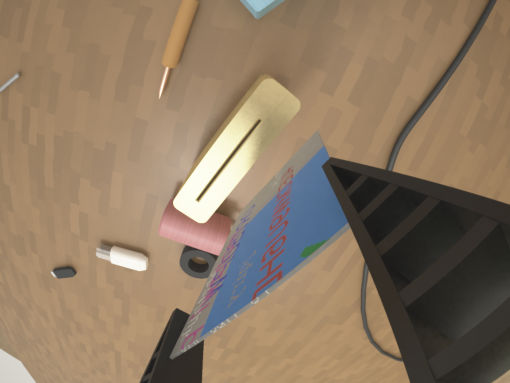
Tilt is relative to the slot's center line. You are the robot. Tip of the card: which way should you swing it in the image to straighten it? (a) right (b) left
b

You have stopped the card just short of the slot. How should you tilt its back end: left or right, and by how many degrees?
Right, 9°

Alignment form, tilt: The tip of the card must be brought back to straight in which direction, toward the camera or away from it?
The tip must be brought back 6° toward the camera.

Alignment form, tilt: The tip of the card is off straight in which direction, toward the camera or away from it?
The tip is off straight by 6° away from the camera.

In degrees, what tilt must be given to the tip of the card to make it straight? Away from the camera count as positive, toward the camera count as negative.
-6°

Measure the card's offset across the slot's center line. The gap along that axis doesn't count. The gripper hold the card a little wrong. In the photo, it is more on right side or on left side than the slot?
Right side

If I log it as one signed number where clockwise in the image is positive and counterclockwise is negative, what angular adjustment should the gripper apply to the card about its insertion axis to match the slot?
-2°
